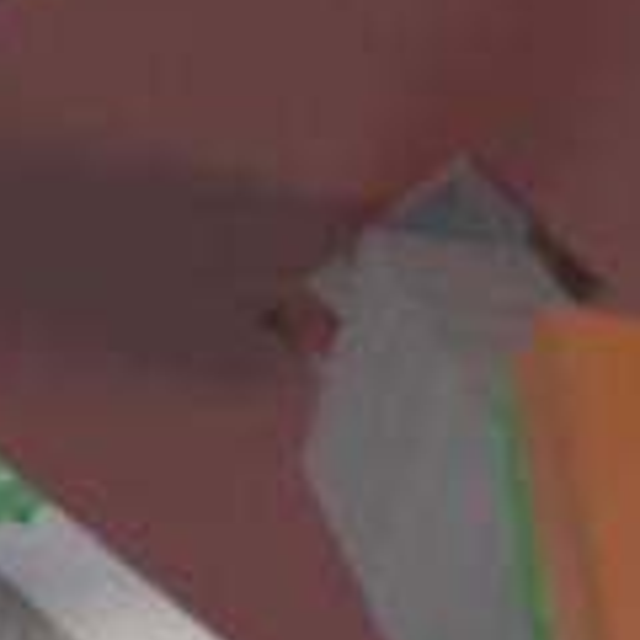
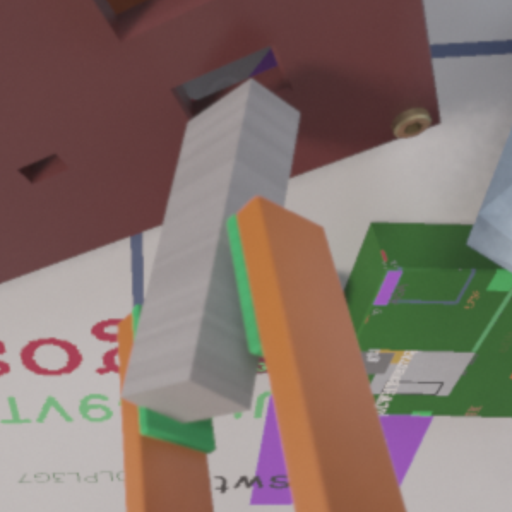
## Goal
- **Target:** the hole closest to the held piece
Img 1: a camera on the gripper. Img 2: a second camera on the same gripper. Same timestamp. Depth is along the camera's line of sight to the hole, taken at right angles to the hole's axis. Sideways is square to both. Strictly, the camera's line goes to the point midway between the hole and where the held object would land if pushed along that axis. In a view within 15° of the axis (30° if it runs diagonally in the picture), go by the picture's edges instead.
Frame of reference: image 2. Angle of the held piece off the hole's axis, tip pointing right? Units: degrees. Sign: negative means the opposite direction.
+20
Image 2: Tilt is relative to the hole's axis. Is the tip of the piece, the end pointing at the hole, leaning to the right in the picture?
Yes
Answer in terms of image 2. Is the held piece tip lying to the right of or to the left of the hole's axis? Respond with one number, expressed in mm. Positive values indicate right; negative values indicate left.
+0.3
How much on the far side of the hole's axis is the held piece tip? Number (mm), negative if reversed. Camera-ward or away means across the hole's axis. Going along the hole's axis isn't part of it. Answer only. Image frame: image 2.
+0.2
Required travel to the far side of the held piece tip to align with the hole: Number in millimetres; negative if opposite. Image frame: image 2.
-0.2
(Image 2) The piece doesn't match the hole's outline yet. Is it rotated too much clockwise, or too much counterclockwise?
It's rotated too much counterclockwise.
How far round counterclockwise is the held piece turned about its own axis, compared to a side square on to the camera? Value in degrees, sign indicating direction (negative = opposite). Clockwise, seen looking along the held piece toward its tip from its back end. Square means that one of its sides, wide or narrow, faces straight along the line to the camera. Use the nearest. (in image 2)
-35
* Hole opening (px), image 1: (428, 301)
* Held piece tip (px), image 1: (415, 359)
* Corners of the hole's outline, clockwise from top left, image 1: (269, 316), (467, 165), (592, 287), (392, 425)
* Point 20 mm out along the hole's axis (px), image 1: (407, 496)
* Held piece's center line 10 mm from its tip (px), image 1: (462, 436)
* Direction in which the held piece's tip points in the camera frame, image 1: [-0.17, -0.54, 0.83]
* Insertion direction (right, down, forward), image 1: [0.16, -0.66, 0.74]
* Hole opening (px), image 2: (232, 90)
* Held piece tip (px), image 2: (242, 118)
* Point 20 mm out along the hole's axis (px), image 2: (257, 181)
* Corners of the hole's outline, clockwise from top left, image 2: (175, 90), (271, 48), (288, 90), (198, 127)
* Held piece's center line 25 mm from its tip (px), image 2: (216, 239)
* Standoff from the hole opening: 6.4 mm
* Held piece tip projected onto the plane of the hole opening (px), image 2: (234, 90)
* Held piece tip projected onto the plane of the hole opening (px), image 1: (422, 301)
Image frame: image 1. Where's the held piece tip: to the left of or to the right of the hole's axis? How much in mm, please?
0.4 mm left
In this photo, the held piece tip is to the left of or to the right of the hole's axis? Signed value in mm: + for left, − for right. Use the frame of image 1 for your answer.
+0.4
